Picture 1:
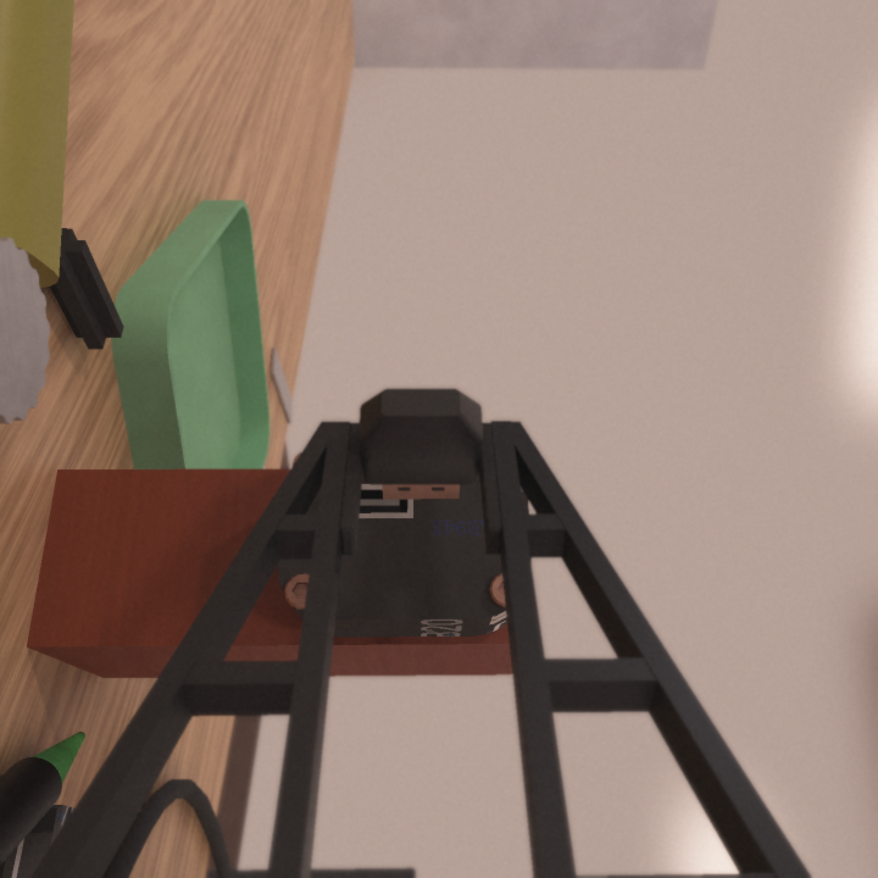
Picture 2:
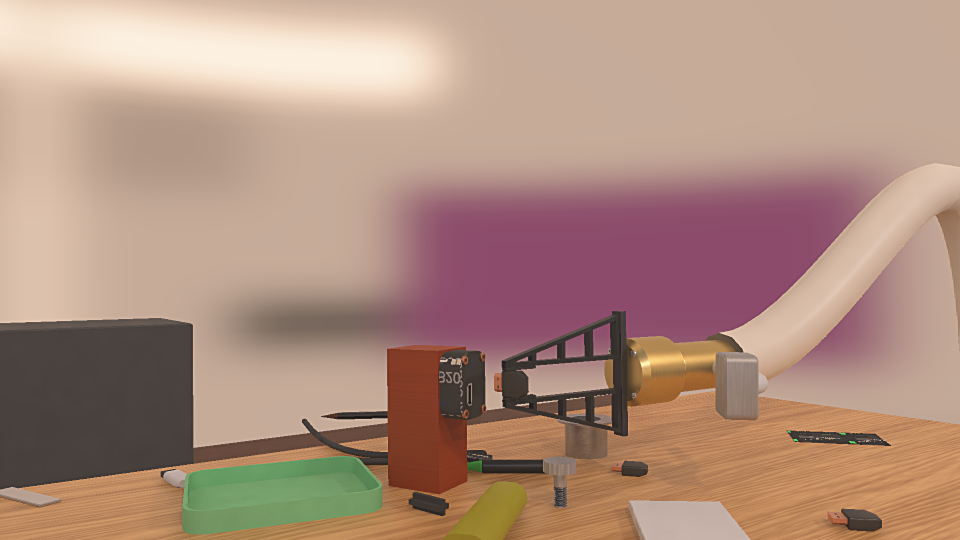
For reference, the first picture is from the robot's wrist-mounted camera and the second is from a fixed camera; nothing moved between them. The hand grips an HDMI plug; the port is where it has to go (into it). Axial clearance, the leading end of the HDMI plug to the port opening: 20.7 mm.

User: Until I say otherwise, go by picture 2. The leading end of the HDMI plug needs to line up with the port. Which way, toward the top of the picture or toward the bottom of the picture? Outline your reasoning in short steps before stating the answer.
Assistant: Tip at [495, 382], port at [469, 394]
Gap along the axis ≈ 20.7 mm
Pushed straight in, it lands at [472, 380]
Its miss has a component of 14.1 px toward the top of the picture
Scale that way ≈ 1.3 px/mm
Offset = 14.1 / 1.3 = 10.8 mm
So: down

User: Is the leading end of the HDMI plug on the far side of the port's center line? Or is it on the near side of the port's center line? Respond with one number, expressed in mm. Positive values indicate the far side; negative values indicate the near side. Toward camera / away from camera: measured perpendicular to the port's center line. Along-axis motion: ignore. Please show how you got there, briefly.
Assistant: Picture 2: tip at [495, 382], port at [469, 394]
Picture 1: tip at [421, 488], port at [372, 501]
Let g be the gap along the axis, d the offset away from picture 2's camera, and s the offset downward in picture 2
s ≈ -10.9 mm
In picture 2 it looks 19.2 mm out along the axis: 0.86 g + 0.52 d + 0.01 s = 19.2
In picture 1 it looks 0.8 mm out along the axis: 0.33 g - 0.89 d + 0.31 s = 0.8
Solving: g = 20.7 mm, d = 3.0 mm
So: 3.0

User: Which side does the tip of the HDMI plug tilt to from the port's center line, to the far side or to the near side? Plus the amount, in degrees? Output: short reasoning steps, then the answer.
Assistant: Tip at [495, 382]
20 mm back along its center line: [516, 384]
If it were straight, that would be at [518, 383]
The difference has a component of 1.7 px to the near side
At about 0.61 px/mm, that's 1.7 / 0.61 = 2.8 mm
Its rear end leans asin(2.8 / 20) = 8° that way, so its tip points to the far side
So: far side, 8°
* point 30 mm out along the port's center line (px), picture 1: [363, 446]
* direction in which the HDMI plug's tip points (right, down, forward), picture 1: [-0.02, 0.52, 0.85]
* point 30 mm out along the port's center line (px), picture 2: [503, 397]
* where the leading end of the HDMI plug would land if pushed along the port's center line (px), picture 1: [421, 522]
